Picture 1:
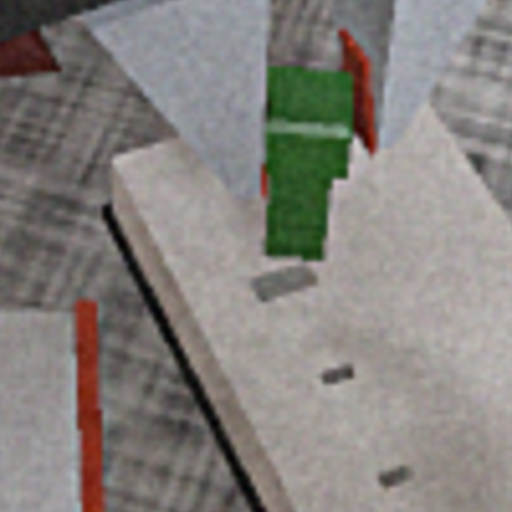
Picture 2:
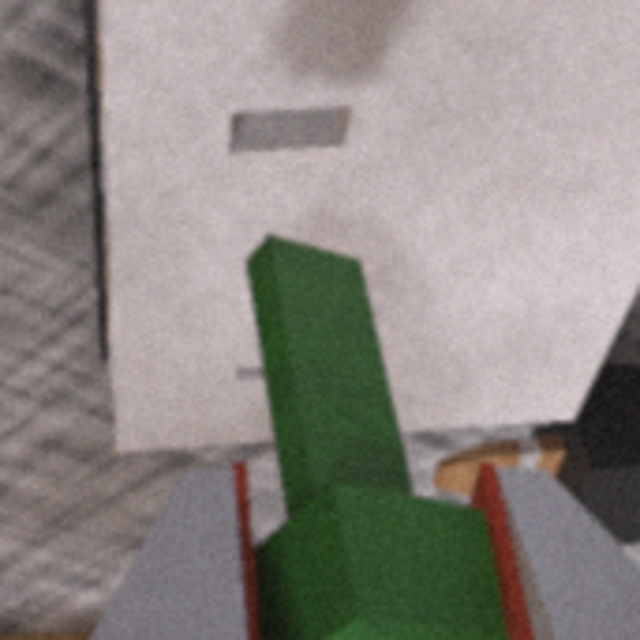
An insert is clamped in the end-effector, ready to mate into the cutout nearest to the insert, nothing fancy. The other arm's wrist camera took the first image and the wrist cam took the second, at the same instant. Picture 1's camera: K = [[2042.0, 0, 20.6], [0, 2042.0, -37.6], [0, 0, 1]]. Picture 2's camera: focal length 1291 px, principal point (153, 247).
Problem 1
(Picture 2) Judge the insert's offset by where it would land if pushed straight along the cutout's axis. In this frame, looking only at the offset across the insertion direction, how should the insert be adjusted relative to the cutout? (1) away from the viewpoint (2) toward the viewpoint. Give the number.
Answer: 2
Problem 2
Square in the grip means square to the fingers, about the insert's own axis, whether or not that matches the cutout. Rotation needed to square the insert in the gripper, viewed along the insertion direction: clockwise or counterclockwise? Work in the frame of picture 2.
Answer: Counterclockwise
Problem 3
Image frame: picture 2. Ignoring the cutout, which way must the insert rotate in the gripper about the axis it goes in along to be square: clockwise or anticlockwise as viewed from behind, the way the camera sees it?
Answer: anticlockwise
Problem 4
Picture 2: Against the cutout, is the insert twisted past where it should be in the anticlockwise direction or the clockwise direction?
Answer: clockwise
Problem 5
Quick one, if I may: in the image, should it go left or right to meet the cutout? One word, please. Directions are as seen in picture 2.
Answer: right
